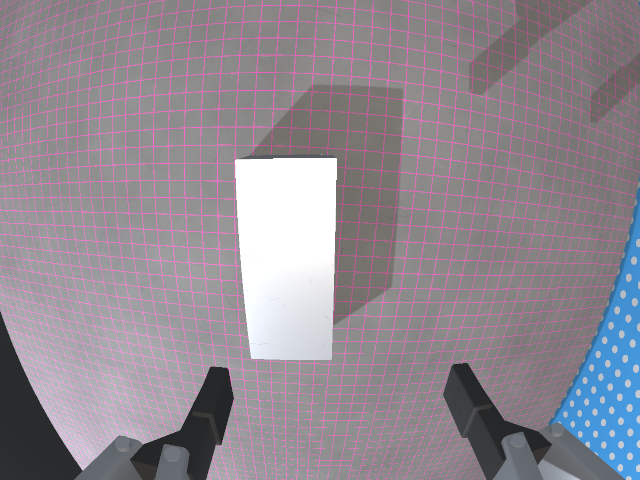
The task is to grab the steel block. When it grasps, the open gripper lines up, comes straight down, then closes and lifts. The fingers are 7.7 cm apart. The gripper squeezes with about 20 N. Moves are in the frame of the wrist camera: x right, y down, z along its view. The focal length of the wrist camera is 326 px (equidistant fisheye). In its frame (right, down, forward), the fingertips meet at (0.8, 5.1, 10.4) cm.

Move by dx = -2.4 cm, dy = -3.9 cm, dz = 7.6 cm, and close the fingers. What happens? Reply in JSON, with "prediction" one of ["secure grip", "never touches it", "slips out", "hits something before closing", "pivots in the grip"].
{"prediction": "secure grip"}

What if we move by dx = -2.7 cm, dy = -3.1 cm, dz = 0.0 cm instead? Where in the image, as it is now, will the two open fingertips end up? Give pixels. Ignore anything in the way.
(155, 295) and (378, 301)

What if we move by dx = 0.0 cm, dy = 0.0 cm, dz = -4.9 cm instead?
(179, 467) and (513, 453)
